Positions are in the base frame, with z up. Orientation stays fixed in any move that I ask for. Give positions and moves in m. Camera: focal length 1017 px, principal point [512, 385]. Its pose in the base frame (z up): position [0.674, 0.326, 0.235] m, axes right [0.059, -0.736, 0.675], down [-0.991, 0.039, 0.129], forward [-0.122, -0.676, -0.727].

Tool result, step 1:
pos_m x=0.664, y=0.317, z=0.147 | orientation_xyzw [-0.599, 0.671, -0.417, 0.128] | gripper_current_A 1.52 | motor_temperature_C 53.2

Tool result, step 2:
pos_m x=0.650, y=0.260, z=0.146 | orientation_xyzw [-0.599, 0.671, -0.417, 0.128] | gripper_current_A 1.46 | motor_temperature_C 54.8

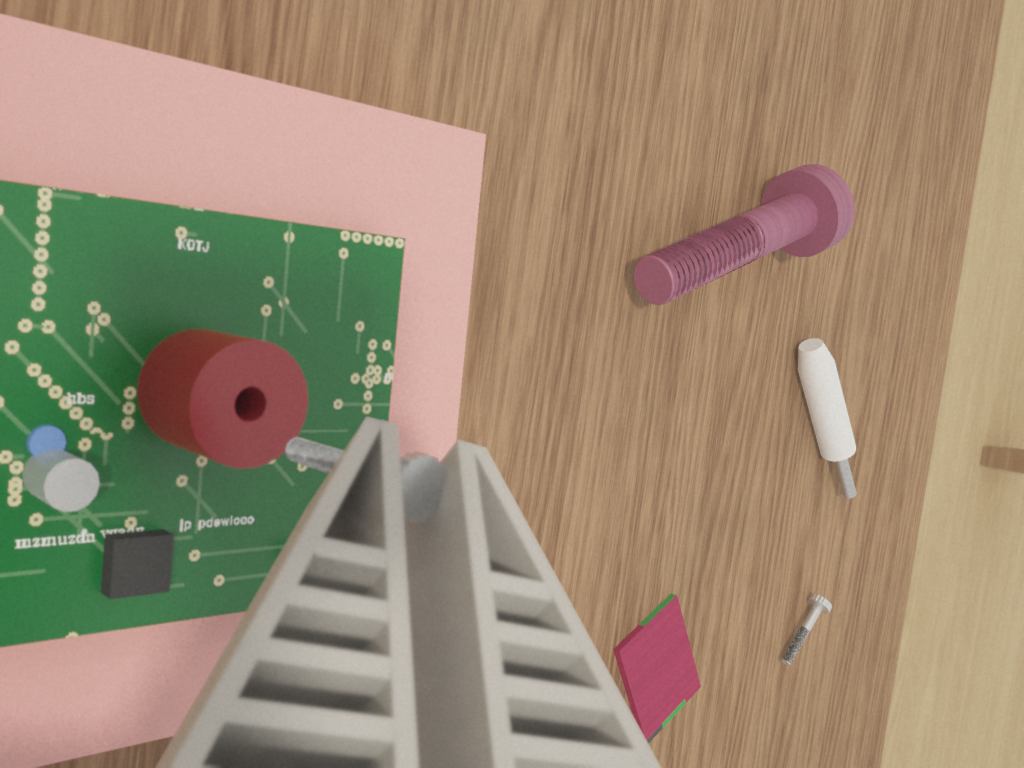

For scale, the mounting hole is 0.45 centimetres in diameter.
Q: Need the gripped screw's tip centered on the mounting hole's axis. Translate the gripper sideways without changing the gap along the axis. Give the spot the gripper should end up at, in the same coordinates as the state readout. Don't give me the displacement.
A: x=0.653, y=0.259, z=0.146
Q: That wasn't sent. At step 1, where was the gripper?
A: x=0.664, y=0.317, z=0.147
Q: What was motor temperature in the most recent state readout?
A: 54.8 C
